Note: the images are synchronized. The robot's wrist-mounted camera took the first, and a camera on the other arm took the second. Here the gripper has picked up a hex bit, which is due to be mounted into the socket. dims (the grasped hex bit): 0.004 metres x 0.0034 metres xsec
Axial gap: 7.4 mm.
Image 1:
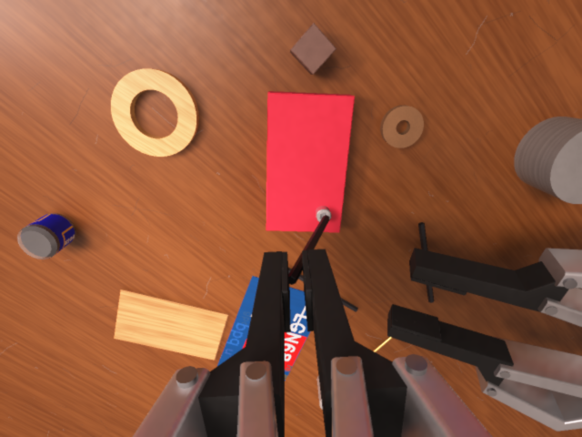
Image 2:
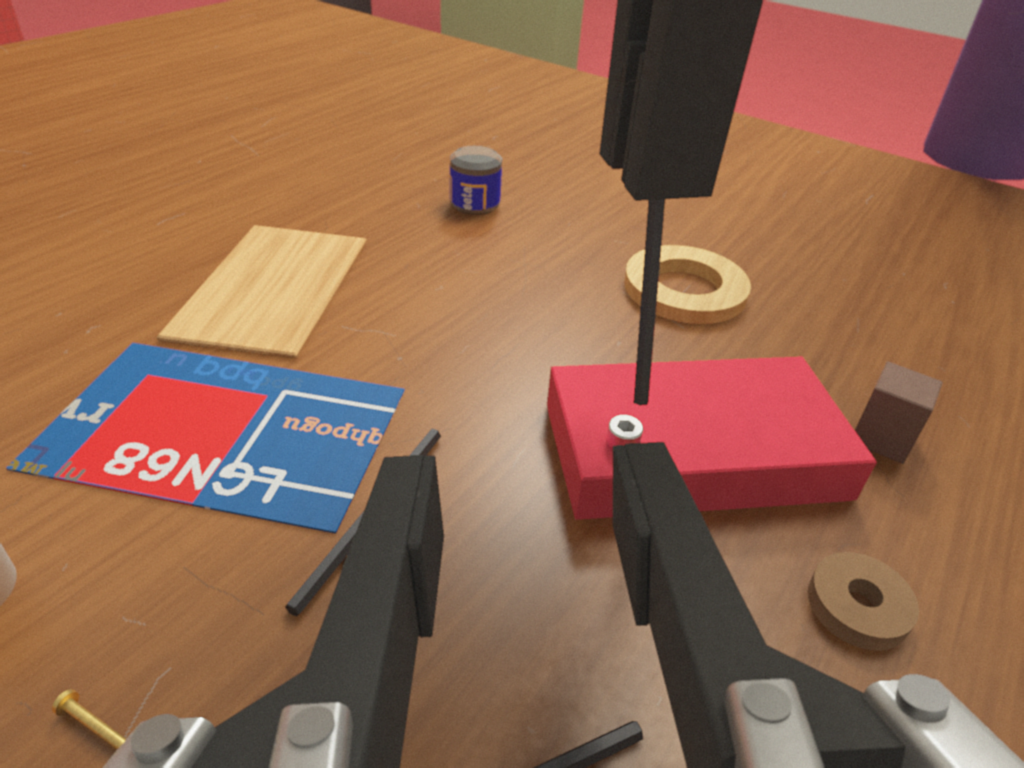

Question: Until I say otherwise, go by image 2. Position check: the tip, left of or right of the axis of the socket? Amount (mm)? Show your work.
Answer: Tip at (640, 403), socket at (626, 425)
Gap along the axis ≈ 7.4 mm
Pushed straight in, it lands at (635, 426)
Its miss has a component of 9.5 px right
Scale that way ≈ 4.19 px/mm
Offset = 9.5 / 4.19 = 2.3 mm
Answer: 2.3 mm right
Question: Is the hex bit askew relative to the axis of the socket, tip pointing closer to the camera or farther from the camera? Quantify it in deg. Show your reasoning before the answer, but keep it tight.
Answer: If it were straight, the hex bit would be seen about 50° from end-on
It's seen about 68° from end-on
Its rear end leans 68 - 50 = 18° farther from the camera, so its tip points closer to the camera
Answer: 18° closer
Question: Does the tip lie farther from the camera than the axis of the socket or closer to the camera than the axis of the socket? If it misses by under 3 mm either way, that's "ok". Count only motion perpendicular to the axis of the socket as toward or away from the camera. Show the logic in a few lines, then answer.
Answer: Image 2: tip at (640, 403), socket at (626, 425)
Image 1: tip at (326, 218), socket at (323, 216)
Let g be the gap along the axis, d the offset away from image 2's camera, and s the offset to the right in image 2
s ≈ 2.3 mm
In image 2 it looks 6.0 mm out along the axis: 0.75 g + 0.66 d - 0.01 s = 6.0
In image 1 it looks 1.1 mm out along the axis: 0.41 g - 0.6 d - 0.69 s = 1.1
Solving: g = 7.5 mm, d = 0.6 mm
Answer: ok
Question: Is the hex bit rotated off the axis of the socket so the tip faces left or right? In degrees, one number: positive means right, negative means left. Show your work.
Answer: Tip at (640, 403)
30 mm back along its center line: (650, 278)
If it were straight, that would be at (664, 295)
The difference has a component of 16.9 px left
At about 4.69 px/mm, that's 16.9 / 4.69 = 3.6 mm
Its rear end leans asin(3.6 / 30) = 7° that way, so its tip points right
Answer: 7
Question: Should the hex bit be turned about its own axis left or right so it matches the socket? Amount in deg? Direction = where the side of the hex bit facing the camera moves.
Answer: 5° left
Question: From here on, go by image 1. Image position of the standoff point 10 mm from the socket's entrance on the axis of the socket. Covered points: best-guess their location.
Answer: (325, 224)
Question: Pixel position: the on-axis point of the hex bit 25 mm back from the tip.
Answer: (315, 238)
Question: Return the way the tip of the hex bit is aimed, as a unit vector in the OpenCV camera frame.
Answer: [0.30, -0.37, 0.88]
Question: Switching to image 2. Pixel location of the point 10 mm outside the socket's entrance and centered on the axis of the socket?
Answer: (632, 394)
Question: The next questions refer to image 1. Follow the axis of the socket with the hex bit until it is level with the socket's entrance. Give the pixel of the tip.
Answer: (324, 212)
